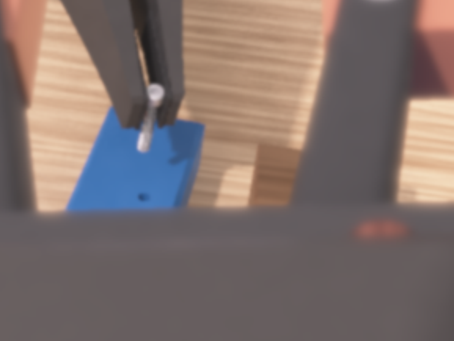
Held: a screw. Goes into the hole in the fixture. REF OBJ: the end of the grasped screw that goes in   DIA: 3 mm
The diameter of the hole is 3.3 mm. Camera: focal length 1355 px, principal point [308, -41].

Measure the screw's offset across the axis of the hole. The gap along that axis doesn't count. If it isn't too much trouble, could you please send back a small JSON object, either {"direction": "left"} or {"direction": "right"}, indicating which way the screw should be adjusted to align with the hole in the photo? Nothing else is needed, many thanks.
{"direction": "right"}

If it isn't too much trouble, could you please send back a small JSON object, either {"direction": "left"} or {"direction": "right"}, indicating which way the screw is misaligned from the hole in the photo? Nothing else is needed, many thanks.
{"direction": "left"}

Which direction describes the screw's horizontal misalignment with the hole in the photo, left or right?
Left

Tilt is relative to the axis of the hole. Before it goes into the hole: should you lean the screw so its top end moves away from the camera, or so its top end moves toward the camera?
away

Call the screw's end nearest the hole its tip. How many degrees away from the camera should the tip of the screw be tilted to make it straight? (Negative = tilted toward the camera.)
-14°

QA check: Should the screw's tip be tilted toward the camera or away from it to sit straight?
The tip should be tilted 14° toward the camera.

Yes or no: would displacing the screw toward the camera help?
Yes

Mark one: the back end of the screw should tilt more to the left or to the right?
left

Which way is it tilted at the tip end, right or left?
left
